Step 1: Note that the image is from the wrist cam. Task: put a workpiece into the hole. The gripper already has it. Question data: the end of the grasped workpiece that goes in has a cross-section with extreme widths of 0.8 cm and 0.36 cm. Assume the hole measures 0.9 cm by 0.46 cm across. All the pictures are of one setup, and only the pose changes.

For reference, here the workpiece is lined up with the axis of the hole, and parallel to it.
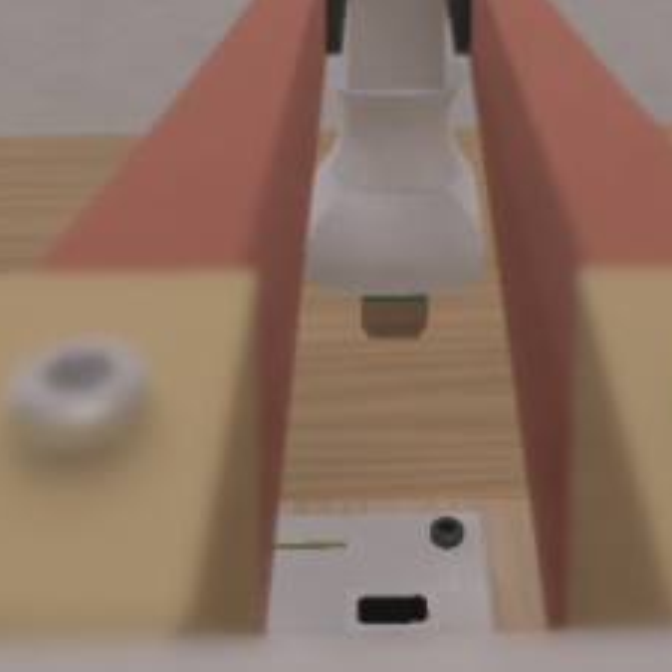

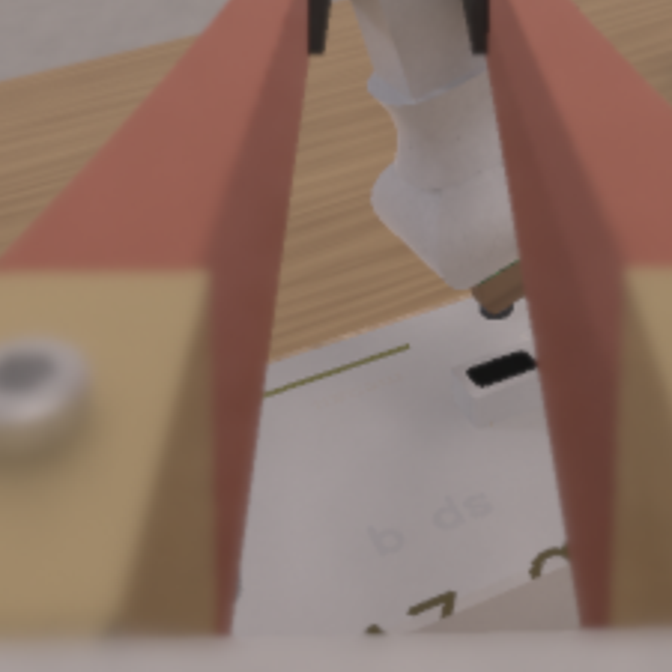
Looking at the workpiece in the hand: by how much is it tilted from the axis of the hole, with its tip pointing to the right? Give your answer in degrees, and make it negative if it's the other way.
12

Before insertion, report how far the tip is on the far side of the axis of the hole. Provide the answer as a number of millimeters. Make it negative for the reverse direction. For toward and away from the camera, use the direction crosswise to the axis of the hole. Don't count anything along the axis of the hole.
-3

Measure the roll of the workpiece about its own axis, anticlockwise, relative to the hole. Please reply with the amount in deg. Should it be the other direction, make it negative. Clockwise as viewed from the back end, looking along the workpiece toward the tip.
3

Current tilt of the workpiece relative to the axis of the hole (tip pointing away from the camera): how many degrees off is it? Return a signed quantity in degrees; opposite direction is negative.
4

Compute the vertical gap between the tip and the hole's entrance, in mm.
12

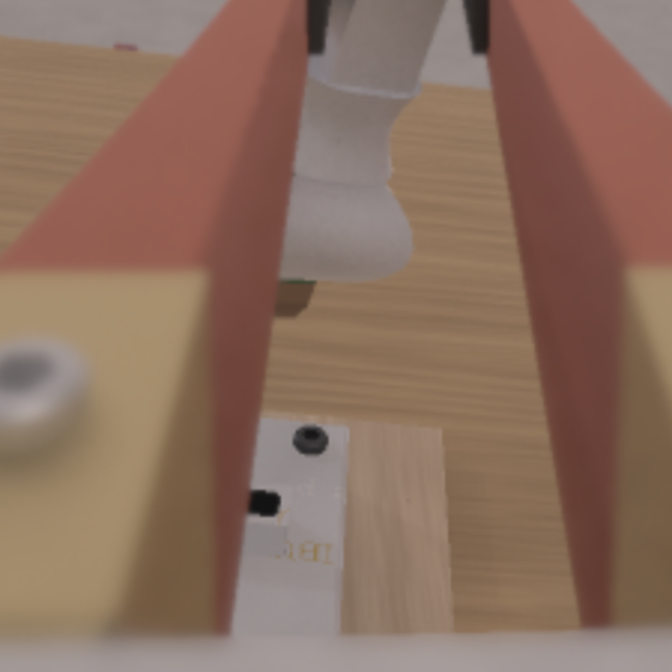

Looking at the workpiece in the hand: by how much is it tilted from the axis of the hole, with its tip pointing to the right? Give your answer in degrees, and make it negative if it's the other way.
-11

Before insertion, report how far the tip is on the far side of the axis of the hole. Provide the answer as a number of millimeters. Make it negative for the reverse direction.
-2

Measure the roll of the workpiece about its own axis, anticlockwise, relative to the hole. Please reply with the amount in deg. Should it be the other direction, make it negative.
22

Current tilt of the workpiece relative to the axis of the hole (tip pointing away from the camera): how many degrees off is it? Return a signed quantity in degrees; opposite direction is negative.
1

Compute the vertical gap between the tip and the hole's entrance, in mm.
28

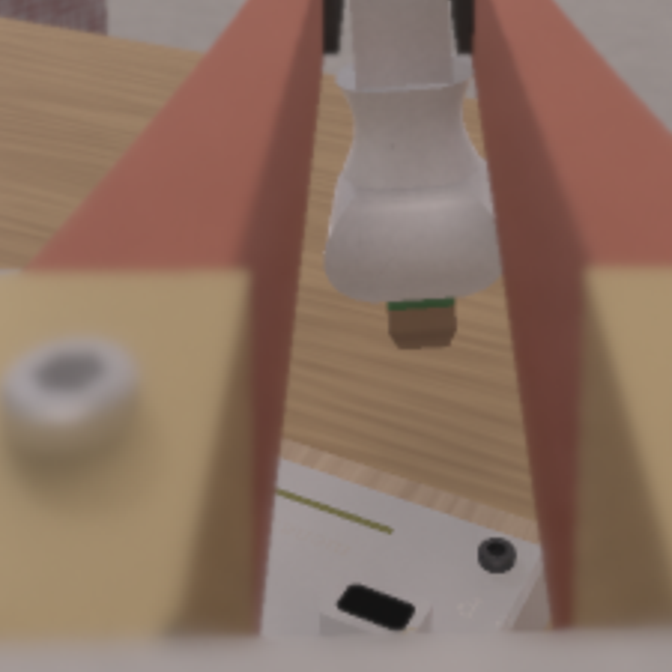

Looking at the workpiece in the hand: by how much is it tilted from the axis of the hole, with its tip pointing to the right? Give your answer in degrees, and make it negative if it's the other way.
4

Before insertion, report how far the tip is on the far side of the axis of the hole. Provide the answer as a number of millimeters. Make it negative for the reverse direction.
8

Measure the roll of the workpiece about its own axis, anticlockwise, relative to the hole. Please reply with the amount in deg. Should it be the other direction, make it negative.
26

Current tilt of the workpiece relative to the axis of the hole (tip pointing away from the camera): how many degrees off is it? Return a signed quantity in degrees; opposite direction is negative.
-4

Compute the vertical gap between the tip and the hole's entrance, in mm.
29

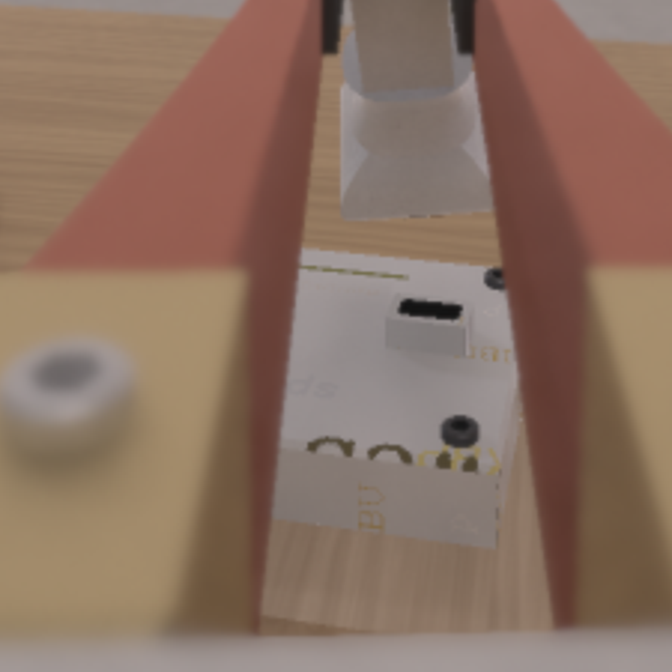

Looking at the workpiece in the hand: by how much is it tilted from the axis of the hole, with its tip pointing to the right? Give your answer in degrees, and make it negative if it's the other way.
4

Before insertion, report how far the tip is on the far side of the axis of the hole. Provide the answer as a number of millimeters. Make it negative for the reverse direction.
-1

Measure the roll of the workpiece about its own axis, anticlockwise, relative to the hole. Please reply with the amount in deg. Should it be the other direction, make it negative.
12

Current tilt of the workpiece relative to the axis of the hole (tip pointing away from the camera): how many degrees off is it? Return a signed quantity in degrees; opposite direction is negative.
32

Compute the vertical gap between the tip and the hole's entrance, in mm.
15
